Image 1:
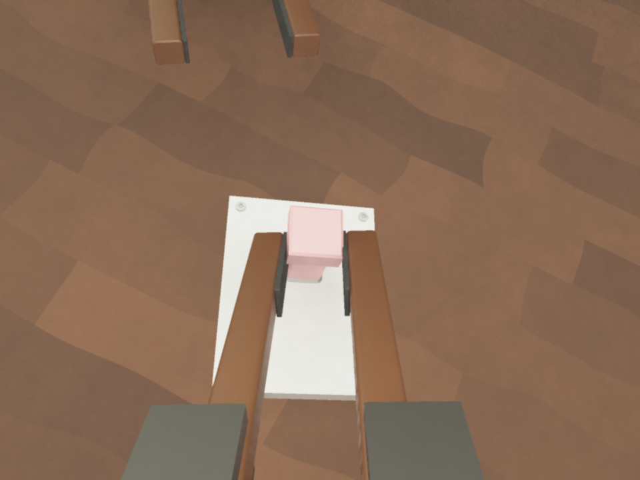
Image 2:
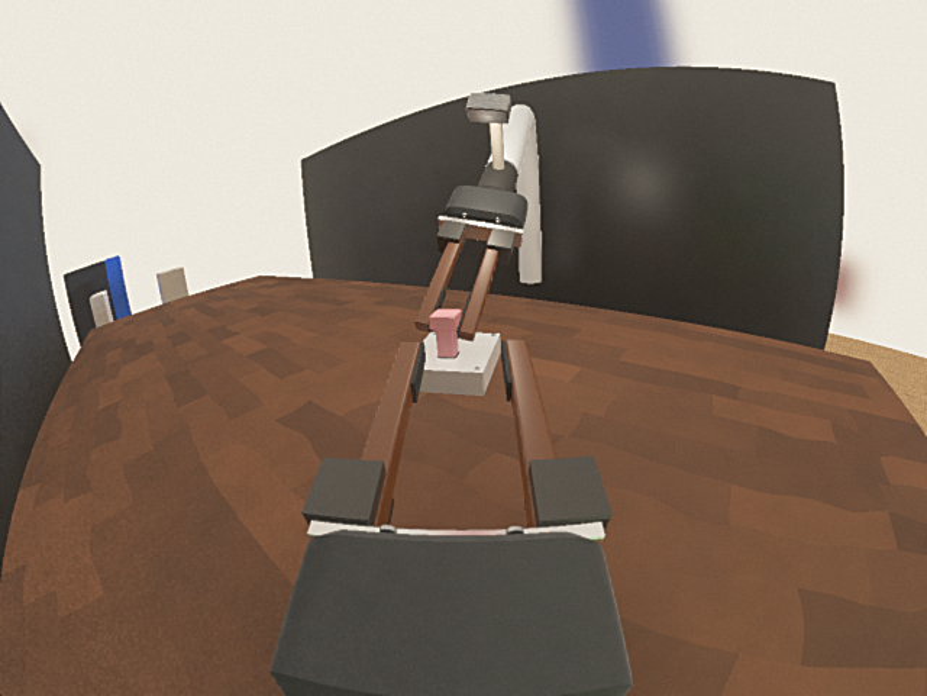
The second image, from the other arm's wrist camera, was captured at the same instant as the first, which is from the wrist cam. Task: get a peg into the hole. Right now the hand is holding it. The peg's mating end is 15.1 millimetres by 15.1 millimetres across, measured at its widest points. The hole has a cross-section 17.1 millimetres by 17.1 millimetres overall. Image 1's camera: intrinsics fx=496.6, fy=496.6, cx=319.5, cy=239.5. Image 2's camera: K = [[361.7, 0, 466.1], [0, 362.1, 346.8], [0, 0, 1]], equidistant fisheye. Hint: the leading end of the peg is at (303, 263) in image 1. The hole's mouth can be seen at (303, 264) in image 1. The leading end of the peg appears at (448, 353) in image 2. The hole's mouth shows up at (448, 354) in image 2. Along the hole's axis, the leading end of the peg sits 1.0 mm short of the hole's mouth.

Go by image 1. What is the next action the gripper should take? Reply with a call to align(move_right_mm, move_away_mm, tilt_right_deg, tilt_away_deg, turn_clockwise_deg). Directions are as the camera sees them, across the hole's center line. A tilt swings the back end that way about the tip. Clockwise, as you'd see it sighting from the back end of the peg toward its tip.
align(0.0, 0.1, 0, 0, 0)
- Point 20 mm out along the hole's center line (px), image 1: (310, 247)
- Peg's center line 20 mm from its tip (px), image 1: (310, 246)
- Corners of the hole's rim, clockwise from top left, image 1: (285, 245), (322, 248), (322, 283), (284, 280)
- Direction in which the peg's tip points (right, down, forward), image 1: [-0.17, 0.40, 0.90]
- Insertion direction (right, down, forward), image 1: [-0.17, 0.40, 0.90]
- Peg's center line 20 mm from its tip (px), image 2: (446, 331)
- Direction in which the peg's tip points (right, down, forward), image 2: [0.05, 0.93, 0.36]
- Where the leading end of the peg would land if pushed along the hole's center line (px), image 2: (448, 354)
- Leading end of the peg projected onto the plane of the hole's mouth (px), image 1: (303, 264)
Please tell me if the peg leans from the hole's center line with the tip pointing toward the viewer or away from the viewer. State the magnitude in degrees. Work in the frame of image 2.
0°
